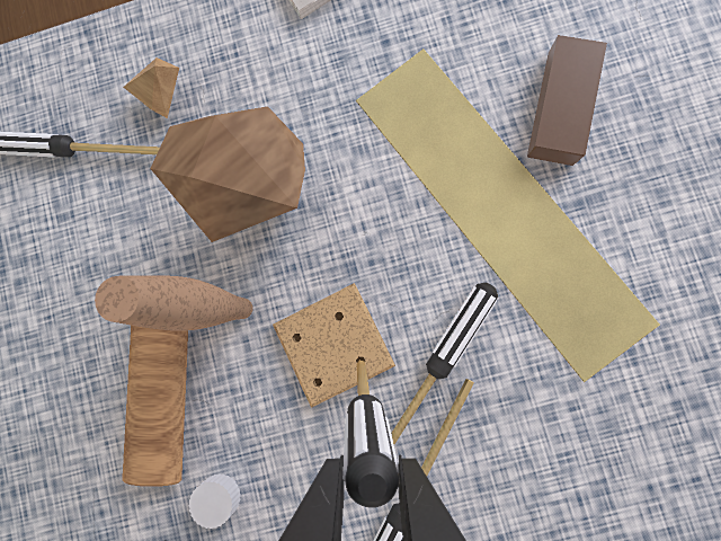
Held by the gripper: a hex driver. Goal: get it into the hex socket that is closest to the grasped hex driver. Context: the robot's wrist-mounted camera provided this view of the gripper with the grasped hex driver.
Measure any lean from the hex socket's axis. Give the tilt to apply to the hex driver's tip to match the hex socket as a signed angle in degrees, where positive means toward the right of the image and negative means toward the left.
+6°
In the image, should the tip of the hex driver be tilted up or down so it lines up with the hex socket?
down
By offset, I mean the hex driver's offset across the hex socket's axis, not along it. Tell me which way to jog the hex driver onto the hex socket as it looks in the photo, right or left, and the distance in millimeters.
Left, 1 millimeter
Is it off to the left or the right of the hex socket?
right
